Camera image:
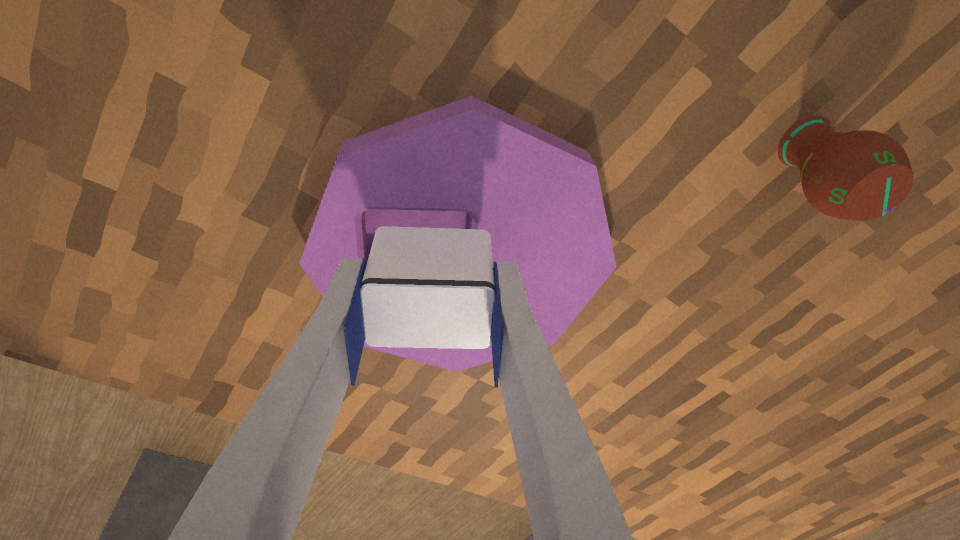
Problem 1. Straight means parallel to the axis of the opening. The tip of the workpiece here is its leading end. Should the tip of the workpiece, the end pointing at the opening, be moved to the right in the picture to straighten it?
No
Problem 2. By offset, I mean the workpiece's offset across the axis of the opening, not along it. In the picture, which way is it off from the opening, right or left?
right
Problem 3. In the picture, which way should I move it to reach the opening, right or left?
left
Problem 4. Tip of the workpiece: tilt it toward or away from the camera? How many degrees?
Toward, 2°
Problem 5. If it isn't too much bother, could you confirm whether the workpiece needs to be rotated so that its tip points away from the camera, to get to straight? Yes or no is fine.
No
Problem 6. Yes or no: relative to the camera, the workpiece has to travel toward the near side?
No
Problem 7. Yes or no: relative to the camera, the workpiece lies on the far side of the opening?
No
